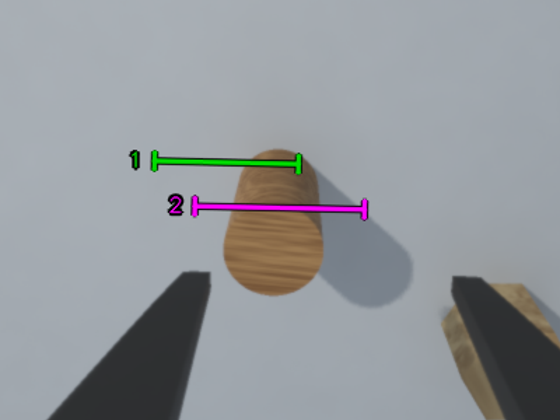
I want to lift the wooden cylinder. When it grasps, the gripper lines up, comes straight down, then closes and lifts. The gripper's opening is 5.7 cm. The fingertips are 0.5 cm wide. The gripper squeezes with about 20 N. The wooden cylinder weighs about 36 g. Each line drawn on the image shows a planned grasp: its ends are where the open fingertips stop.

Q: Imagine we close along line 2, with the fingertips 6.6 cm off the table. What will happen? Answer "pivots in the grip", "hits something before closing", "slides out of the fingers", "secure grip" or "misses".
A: misses
